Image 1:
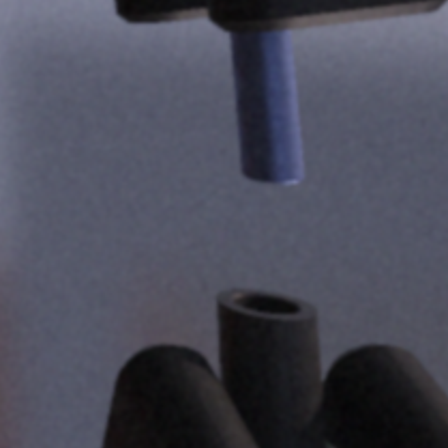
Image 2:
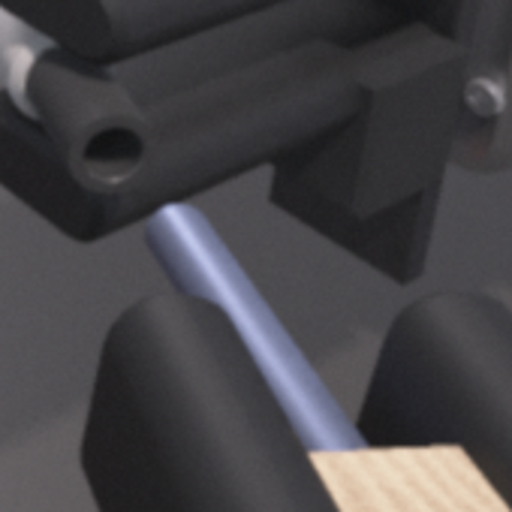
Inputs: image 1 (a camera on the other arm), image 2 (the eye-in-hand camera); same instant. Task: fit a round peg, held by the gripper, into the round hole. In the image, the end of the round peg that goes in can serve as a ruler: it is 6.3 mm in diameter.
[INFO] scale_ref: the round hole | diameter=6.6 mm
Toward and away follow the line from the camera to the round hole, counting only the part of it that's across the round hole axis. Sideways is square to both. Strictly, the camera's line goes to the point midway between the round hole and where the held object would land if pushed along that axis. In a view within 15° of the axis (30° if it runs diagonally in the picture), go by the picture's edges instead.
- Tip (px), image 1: (272, 177)
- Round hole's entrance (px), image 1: (265, 303)
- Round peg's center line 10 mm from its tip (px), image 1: (264, 90)
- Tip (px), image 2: (173, 228)
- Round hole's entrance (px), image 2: (113, 154)
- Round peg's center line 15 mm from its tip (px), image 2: (255, 350)
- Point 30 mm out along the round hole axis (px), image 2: (253, 365)
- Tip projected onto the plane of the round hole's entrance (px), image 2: (115, 142)
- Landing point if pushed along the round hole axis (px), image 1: (279, 303)
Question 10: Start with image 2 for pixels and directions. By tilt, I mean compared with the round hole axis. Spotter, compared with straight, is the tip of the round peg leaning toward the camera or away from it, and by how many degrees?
Toward the camera, 4°
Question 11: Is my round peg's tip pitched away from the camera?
No.
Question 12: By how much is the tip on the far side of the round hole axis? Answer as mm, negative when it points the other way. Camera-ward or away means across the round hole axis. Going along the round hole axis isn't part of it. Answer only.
-1
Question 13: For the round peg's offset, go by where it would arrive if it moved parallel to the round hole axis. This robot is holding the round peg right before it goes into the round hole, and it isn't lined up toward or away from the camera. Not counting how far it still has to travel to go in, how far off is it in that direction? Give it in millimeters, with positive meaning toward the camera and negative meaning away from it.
+1 mm
